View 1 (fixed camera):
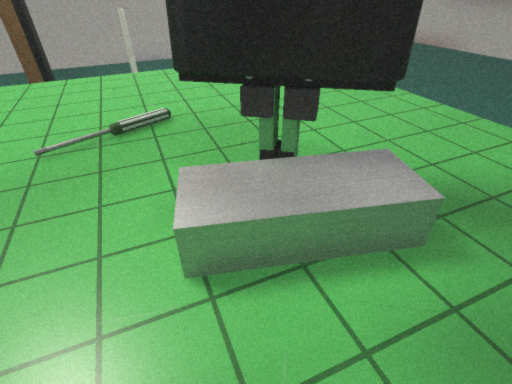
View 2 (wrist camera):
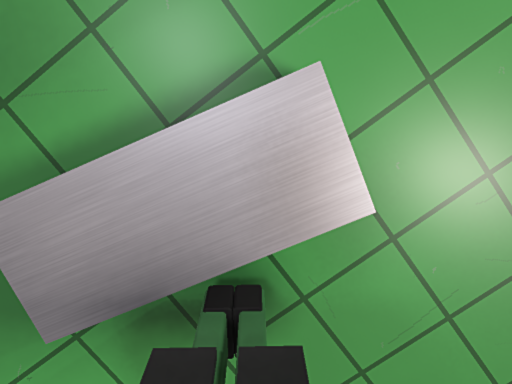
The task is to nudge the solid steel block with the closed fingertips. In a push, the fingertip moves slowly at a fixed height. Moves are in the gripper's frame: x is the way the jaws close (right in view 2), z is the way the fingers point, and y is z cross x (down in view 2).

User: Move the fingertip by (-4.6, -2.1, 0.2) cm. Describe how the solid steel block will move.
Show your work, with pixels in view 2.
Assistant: The push goes from (235, 308) to (124, 265).
In view 2, it goes mostly left.
The center of mass is at (181, 202).
The push's line passes below the center of mass.
Pushing left, below the center of mass, turns it clockwise.
Answer: It slides, and turns clockwise by about 20° (seen from above).

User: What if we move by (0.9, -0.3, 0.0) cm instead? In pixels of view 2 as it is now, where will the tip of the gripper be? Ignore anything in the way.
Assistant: (256, 301)
